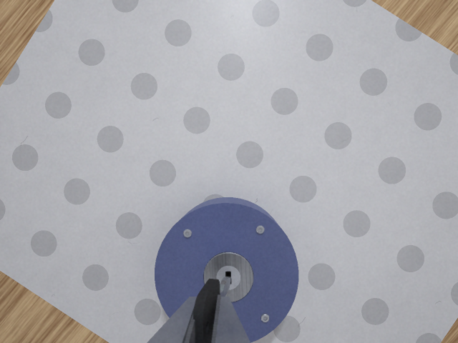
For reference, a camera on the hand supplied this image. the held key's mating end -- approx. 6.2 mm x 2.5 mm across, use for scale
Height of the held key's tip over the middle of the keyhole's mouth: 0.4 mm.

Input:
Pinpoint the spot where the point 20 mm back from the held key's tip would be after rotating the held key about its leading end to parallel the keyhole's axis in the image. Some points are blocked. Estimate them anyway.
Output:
[227, 297]
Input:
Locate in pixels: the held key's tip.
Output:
[228, 278]
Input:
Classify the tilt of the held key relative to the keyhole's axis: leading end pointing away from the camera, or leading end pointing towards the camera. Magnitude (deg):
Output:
1° towards
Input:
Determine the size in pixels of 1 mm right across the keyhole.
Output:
2.0
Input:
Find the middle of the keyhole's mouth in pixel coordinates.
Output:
[228, 277]
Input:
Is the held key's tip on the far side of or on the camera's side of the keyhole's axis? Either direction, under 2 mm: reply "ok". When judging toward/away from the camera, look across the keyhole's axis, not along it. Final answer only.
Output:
ok
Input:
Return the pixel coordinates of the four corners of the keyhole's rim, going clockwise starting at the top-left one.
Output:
[225, 271], [230, 271], [231, 284], [226, 284]
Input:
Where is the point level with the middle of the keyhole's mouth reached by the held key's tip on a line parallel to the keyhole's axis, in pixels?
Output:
[228, 278]
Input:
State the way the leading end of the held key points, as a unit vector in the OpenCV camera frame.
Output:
[0.22, -0.02, 0.98]
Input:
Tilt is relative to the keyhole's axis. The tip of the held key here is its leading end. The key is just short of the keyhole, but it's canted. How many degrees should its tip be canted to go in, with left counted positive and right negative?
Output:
+11°
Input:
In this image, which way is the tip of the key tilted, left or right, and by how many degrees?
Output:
Right, 11 degrees
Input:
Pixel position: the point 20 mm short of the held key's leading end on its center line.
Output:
[218, 297]
